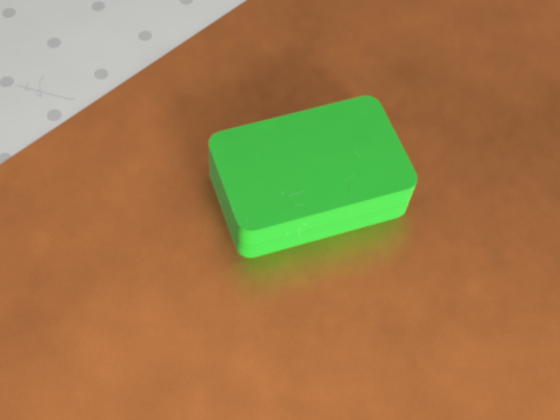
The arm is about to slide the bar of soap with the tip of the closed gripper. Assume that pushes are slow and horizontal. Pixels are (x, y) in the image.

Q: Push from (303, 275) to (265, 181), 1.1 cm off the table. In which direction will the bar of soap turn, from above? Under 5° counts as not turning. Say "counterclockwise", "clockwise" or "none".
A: clockwise
